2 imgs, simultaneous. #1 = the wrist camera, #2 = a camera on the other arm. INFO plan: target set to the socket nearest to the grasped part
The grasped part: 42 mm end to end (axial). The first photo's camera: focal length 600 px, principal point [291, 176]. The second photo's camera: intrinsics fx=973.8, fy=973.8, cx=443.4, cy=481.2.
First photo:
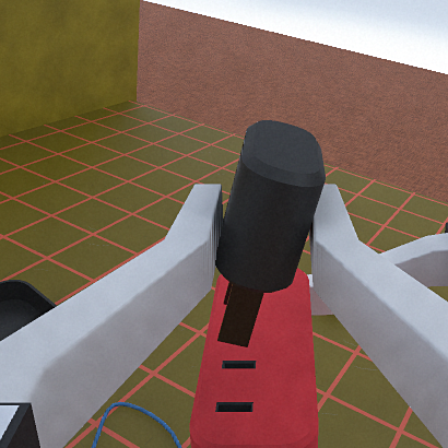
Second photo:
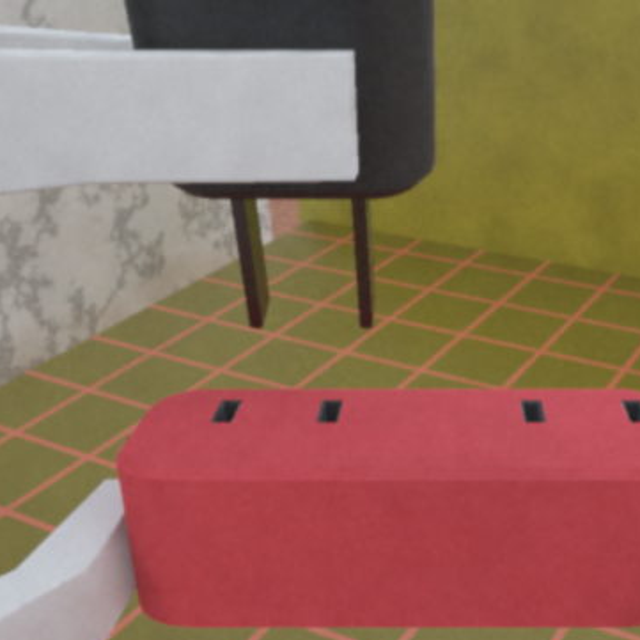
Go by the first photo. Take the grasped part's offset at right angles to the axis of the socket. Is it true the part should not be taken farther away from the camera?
Yes

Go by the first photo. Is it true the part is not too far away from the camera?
No

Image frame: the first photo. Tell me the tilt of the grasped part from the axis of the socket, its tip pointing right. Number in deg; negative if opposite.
-14.9

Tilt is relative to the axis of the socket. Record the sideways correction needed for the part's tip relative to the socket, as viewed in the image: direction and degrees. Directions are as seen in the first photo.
Right, 14.9°

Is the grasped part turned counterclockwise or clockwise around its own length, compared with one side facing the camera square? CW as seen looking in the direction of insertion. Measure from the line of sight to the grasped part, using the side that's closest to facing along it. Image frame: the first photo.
counterclockwise
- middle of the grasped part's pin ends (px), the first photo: [234, 323]
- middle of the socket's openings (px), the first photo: [236, 384]
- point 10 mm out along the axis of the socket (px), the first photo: [235, 346]
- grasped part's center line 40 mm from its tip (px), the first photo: [283, 154]
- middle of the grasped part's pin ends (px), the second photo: [314, 315]
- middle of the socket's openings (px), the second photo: [278, 410]
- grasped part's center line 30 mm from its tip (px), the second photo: [287, 51]
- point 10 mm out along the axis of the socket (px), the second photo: [271, 332]
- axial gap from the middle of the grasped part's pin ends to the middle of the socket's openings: 12 mm
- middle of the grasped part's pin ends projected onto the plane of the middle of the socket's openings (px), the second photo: [320, 409]
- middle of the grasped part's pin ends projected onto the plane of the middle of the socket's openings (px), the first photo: [236, 368]
